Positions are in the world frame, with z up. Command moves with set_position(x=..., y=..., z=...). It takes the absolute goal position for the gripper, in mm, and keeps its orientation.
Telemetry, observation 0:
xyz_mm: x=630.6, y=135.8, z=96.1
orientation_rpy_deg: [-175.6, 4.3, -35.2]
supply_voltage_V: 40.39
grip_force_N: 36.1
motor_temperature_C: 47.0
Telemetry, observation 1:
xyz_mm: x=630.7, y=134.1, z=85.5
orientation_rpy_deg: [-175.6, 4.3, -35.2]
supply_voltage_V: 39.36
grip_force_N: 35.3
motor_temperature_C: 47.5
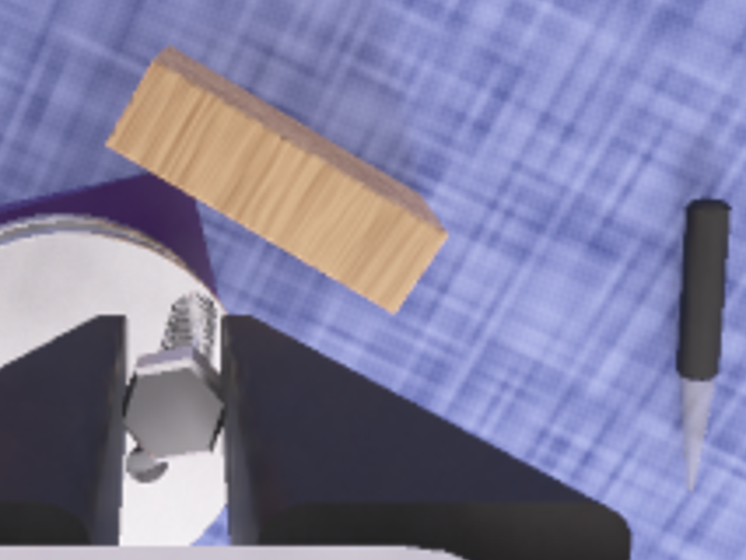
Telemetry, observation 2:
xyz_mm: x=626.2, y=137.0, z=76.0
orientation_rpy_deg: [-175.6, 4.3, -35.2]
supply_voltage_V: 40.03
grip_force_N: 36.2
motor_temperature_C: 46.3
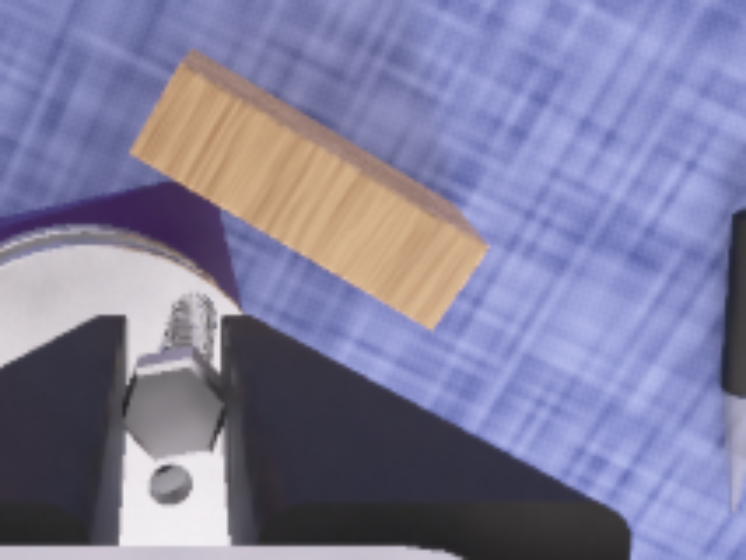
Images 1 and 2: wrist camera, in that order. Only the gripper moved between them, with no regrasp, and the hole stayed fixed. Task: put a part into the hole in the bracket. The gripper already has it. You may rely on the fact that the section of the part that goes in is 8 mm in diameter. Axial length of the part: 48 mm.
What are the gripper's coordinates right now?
x=626.2, y=137.0, z=76.0
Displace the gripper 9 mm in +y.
set_position(x=626.2, y=146.0, z=76.0)
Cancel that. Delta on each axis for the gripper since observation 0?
x=-4.4, y=1.2, z=-20.1
